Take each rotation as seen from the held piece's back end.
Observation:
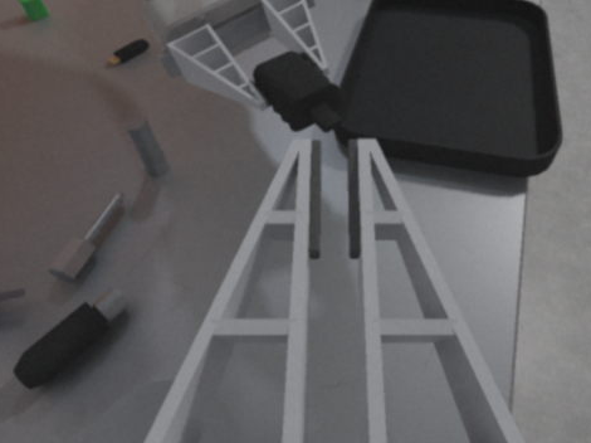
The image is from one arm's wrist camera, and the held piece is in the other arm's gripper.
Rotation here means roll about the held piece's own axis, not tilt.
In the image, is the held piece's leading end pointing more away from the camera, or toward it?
toward
